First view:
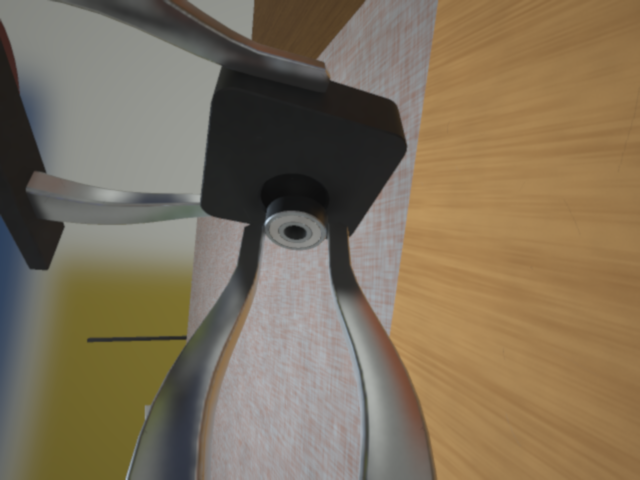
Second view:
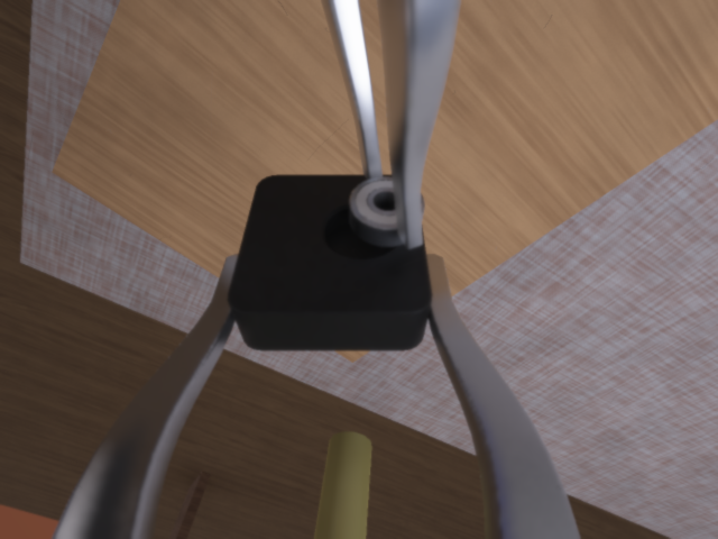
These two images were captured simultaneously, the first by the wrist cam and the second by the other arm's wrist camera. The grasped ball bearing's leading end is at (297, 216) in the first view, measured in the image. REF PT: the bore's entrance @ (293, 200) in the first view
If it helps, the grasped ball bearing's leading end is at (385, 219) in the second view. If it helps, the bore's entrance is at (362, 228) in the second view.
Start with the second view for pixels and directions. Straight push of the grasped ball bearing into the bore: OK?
Not yet. Swing the grasped ball bearing's tail end 4 degrees further from the camera, pivoting on its leading end. Shift the grasped ball bearing 5.9 mm to the left and 3.1 mm nearer to the camera. Then slide it straight in.
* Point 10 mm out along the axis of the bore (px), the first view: (292, 225)
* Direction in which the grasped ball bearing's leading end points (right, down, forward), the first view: [0.06, -0.80, 0.60]
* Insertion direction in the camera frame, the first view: [-0.01, -0.80, 0.60]
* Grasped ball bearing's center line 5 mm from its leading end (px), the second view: (386, 205)
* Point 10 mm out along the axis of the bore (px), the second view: (362, 198)
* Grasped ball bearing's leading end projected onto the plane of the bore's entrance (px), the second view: (385, 221)
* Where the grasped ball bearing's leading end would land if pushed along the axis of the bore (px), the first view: (297, 214)

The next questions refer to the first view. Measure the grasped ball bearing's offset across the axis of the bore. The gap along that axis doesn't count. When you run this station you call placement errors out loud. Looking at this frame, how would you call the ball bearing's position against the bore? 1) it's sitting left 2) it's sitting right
2
